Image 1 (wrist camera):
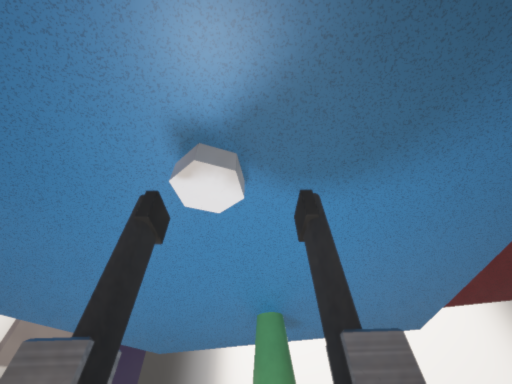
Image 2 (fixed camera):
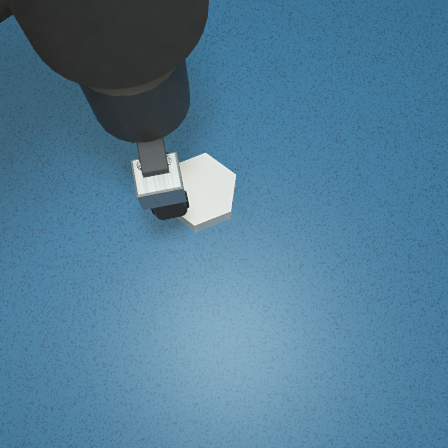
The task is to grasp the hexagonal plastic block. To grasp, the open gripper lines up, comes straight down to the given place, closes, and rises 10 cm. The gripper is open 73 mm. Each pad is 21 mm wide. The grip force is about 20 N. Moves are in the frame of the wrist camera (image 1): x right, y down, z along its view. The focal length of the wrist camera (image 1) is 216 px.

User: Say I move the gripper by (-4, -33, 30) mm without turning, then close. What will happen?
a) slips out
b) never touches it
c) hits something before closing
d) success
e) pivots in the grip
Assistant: c

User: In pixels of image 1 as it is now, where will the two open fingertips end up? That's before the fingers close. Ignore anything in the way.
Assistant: (178, 154) and (283, 154)

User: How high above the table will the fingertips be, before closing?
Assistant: 8 mm
